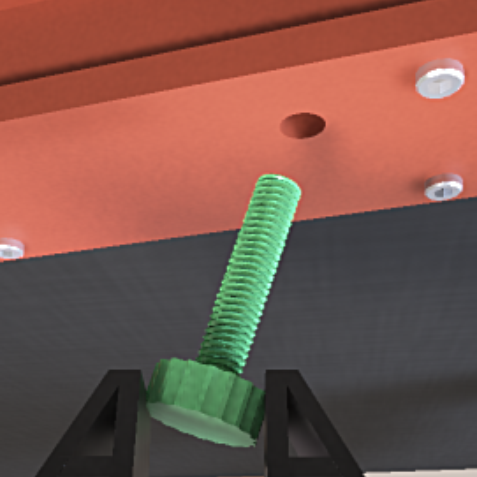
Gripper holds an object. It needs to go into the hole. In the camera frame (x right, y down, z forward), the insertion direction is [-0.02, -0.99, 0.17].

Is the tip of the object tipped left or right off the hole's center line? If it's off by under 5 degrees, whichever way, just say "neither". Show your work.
Tip at [279, 186]
20 mm back along its center line: [221, 357]
If it were straight, that would be at [284, 369]
The difference has a component of 62.2 px left
At about 9.84 px/mm, that's 62.2 / 9.84 = 6.3 mm
Its rear end leans asin(6.3 / 20) = 18° that way, so its tip points right
Answer: right

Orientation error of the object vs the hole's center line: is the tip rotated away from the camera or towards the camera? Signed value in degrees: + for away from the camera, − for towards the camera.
4

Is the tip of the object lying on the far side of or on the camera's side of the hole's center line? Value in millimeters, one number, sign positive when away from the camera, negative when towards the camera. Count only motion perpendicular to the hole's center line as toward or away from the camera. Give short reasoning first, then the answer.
Tip at [279, 186], hole at [302, 126]
Gap along the axis ≈ 10.3 mm
Pushed straight in, it lands at [276, 97]
Its miss has a component of 29.9 px towards the camera
Scale that way ≈ 5.12 px/mm
Offset = 29.9 / 5.12 = 5.8 mm
Answer: -5.8
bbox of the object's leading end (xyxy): [257, 172, 301, 199]
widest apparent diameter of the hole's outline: 47 px
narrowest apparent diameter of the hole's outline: 26 px
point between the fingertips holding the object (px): [205, 391]
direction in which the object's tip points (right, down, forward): [0.30, -0.93, 0.20]
